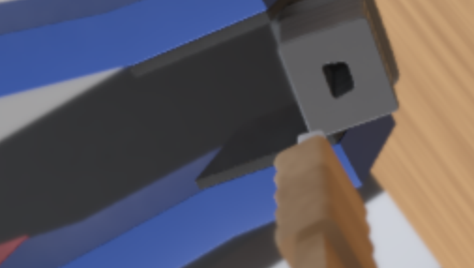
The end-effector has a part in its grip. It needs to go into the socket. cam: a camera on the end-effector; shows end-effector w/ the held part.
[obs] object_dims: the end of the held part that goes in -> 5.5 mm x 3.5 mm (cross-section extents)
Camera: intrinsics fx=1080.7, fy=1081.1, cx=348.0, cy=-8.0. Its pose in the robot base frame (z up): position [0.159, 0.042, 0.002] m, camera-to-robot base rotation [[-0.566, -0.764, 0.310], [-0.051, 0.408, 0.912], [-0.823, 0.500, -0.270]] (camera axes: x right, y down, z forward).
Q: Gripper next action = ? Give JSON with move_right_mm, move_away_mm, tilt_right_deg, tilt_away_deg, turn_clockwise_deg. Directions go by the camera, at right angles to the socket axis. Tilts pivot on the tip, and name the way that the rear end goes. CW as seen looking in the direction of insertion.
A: {"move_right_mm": 4.2, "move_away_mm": 1.0, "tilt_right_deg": -1, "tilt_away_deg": 0, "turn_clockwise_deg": 9}
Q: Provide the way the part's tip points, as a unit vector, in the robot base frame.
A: [0.53, 0.78, -0.33]
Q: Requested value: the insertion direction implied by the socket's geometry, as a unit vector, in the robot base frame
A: [0.52, 0.78, -0.35]
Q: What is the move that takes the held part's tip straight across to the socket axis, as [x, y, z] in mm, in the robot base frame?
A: [-2.7, 0.4, -3.3]
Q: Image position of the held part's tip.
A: [317, 147]
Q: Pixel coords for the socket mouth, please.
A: [339, 78]
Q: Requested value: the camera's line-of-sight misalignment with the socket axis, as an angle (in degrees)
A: 19°
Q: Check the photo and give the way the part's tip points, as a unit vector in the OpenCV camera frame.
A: [-0.07, -0.25, 0.97]
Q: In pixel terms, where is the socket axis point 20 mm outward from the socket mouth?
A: [345, 124]
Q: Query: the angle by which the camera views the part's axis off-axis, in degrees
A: 23°
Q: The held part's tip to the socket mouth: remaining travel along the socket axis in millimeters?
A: 29.7 mm
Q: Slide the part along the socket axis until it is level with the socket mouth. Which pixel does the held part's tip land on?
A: [313, 75]
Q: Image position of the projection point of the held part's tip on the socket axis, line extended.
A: [348, 150]
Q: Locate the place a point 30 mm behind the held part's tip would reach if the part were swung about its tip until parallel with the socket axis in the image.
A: [323, 255]
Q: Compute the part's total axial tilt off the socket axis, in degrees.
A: 1°
